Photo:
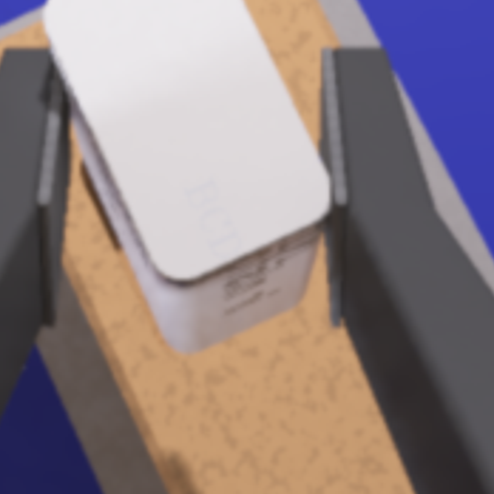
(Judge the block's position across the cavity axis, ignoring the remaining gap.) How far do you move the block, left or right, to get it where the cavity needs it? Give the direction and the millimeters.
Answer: 2.4 mm left
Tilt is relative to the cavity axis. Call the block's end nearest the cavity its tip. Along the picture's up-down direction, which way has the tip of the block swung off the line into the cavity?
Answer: Downward
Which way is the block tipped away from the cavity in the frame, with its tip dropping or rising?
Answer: dropping
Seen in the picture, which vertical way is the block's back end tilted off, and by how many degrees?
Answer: Up, 2°
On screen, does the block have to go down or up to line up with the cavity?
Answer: Up
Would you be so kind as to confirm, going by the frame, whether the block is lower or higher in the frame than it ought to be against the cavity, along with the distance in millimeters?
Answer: Lower, 3.7 mm
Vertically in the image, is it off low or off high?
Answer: Low
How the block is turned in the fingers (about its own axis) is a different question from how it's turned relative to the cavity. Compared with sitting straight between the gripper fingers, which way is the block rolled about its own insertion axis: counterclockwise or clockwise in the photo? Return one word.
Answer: counterclockwise
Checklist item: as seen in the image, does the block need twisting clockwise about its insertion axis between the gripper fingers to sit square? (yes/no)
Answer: Yes
